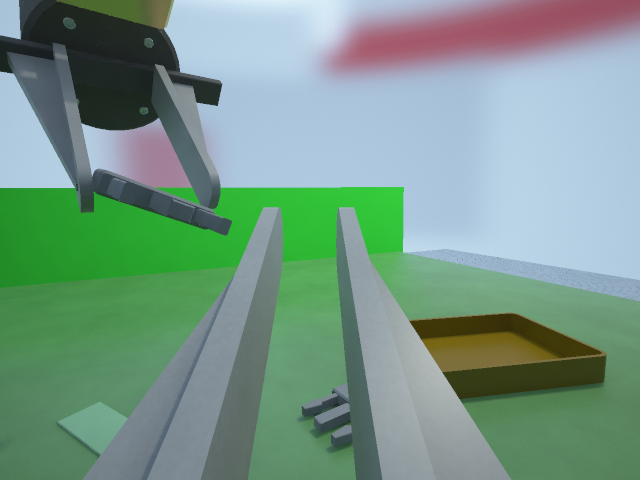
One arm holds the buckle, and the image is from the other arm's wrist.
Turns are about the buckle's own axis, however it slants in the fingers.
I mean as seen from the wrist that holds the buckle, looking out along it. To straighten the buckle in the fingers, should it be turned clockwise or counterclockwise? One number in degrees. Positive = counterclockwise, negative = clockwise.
-22
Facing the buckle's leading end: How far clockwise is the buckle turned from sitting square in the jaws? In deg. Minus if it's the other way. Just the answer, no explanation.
22
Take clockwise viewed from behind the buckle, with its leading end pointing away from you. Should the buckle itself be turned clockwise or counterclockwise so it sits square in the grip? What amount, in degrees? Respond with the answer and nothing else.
Clockwise, 22 degrees
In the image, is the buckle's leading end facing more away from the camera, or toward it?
Toward
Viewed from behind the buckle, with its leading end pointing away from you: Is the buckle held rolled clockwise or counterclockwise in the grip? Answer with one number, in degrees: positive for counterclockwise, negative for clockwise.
22
